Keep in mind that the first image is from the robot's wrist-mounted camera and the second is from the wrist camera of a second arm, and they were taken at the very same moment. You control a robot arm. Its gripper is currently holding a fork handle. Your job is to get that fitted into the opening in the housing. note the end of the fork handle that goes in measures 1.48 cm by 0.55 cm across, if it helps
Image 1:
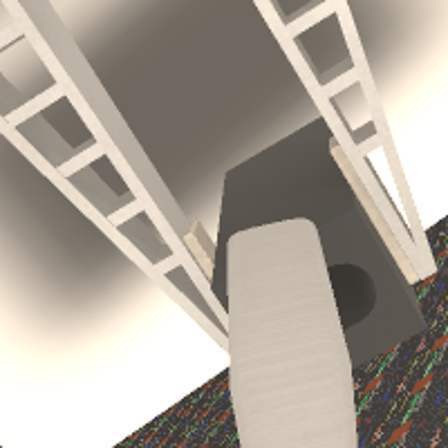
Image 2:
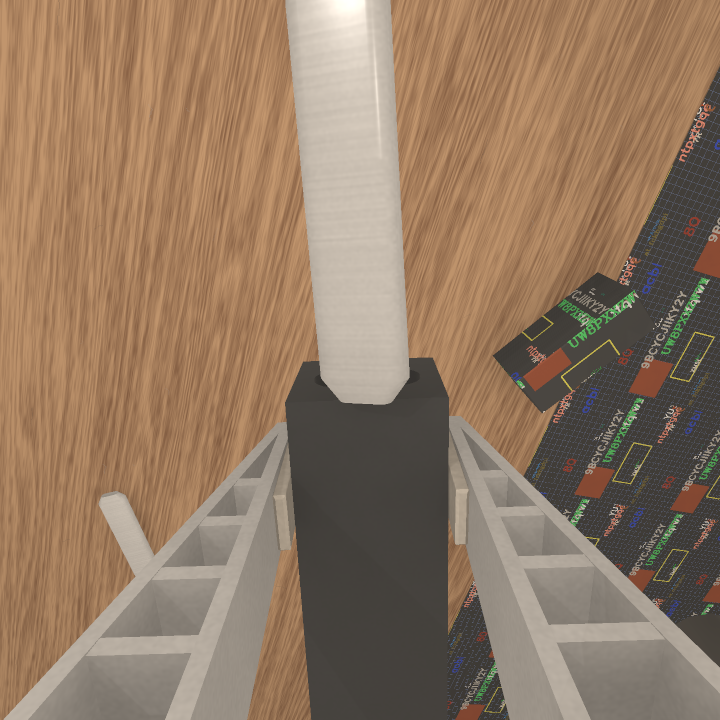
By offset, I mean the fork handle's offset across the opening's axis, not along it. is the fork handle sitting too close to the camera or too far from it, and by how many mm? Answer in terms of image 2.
too close to the camera, 16 mm
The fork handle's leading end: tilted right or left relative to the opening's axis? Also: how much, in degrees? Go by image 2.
right, 2°
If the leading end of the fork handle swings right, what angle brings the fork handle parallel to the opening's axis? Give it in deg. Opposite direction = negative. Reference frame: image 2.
-2
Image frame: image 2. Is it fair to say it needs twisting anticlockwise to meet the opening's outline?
Yes
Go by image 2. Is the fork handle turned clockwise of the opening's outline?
Yes.
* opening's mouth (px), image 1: [319, 308]
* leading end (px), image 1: [271, 233]
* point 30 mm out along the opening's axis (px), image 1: [327, 382]
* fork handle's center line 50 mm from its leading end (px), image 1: [287, 353]
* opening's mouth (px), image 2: [367, 377]
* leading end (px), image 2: [366, 400]
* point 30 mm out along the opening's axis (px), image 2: [361, 215]
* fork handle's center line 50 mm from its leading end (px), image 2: [341, 60]
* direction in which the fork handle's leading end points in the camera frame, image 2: [0.07, 0.96, 0.25]
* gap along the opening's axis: 1 mm
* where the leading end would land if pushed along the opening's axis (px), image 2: [366, 407]
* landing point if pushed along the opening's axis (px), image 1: [271, 231]
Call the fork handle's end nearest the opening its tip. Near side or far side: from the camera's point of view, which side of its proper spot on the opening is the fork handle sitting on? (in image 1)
Near side
